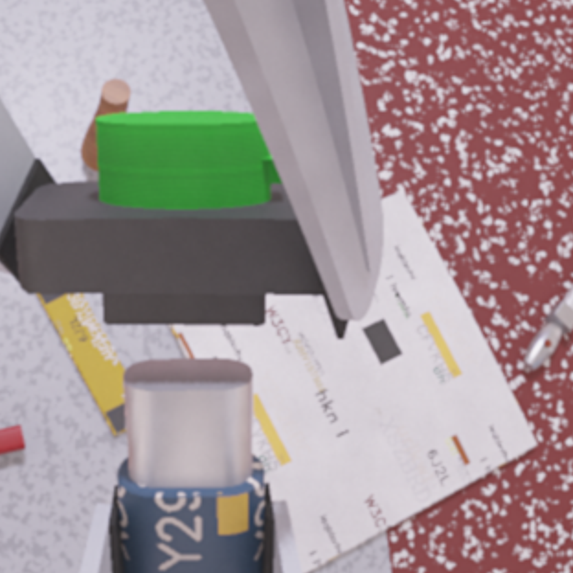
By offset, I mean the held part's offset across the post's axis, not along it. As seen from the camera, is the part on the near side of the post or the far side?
far
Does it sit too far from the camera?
Yes.
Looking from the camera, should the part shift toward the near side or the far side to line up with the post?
Near side
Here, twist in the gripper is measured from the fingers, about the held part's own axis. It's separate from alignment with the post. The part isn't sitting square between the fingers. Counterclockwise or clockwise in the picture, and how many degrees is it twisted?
Counterclockwise, 22°
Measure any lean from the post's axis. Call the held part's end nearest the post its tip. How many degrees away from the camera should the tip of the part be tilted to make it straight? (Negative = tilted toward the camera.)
2°
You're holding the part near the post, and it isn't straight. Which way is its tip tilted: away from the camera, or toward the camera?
toward
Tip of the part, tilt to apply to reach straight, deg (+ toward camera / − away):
-2°
